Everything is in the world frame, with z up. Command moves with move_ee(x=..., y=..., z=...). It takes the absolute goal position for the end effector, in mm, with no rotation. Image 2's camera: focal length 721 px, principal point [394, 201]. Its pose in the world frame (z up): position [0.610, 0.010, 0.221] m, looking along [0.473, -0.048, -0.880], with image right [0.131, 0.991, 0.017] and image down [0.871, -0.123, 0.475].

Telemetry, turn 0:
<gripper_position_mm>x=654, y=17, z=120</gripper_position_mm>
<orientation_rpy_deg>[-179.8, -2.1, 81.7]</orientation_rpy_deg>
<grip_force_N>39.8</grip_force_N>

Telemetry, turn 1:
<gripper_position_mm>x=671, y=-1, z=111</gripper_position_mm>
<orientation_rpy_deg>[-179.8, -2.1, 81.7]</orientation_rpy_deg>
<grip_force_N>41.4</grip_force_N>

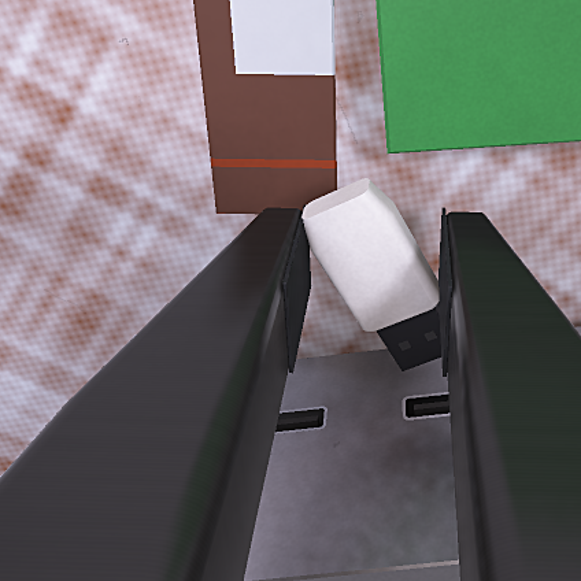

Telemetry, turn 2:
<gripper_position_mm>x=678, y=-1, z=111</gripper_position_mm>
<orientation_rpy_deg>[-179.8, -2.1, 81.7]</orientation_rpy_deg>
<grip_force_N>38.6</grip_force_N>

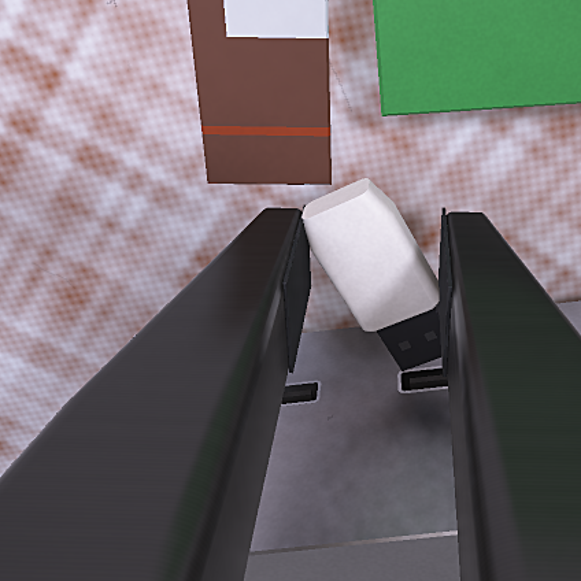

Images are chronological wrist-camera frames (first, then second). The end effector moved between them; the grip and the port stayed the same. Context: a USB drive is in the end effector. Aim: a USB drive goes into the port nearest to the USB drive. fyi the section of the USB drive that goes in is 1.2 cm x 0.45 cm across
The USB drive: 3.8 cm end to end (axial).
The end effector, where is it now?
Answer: x=678, y=-1, z=111
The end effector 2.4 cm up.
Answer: move_ee(x=678, y=-1, z=135)
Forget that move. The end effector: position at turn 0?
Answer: x=654, y=17, z=120
